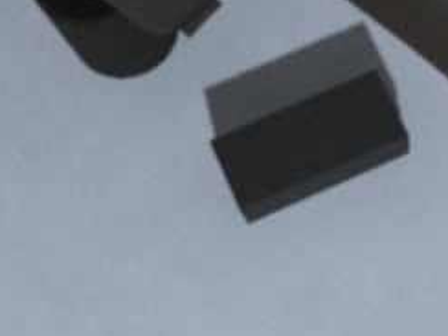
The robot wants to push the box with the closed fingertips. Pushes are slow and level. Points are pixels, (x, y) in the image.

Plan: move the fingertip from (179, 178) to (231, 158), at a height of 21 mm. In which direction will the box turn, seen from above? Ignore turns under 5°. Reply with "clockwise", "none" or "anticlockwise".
none
